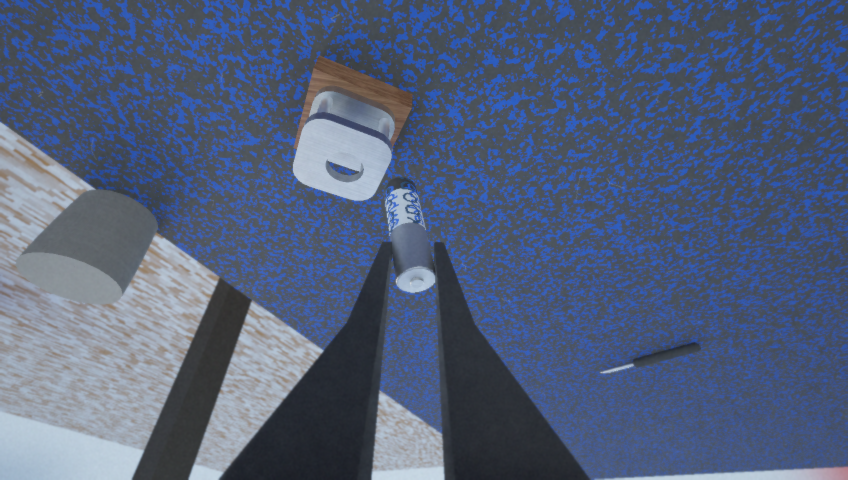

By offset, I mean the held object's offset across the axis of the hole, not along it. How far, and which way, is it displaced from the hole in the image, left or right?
24.6 mm right

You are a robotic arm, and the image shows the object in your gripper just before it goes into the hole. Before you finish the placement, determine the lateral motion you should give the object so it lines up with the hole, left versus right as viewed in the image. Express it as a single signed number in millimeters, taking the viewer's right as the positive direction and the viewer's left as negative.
-24.6 mm

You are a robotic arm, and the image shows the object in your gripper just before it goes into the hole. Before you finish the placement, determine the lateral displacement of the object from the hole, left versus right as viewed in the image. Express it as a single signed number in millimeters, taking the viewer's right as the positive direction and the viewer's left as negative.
+24.6 mm

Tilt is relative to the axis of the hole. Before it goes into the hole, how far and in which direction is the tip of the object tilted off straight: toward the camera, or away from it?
4.7° away from the camera

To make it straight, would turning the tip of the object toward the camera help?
Yes

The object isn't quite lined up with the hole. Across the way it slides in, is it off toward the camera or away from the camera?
away

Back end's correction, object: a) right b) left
b
